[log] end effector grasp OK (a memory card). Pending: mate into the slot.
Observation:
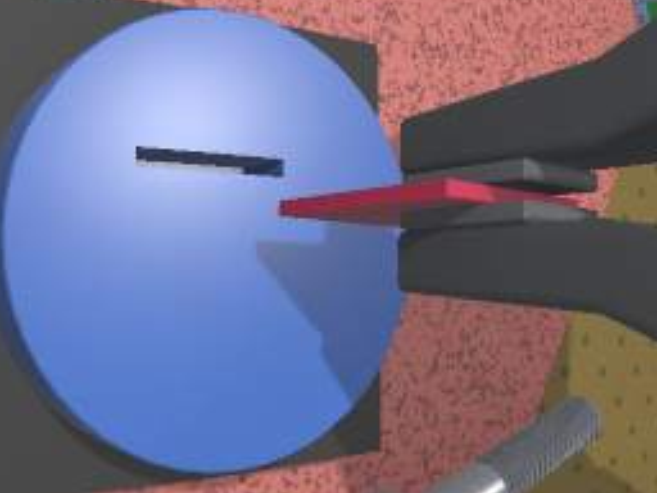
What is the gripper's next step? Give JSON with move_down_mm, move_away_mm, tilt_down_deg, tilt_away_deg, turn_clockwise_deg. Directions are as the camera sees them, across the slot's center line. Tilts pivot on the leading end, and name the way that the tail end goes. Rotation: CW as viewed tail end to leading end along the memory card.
{"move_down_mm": -10.9, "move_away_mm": -13.2, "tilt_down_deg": 0, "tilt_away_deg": -2, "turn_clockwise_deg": -2}
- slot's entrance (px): (213,162)
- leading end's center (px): (347,215)
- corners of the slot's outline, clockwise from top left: (136,146), (283,159), (283,177), (136,166)
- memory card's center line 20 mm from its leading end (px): (446,205)
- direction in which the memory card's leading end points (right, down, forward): [-0.65, 0.03, 0.76]
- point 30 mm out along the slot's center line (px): (334,132)
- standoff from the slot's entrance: 12.6 mm
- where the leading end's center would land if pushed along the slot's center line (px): (298,220)
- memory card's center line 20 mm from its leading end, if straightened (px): (443,205)
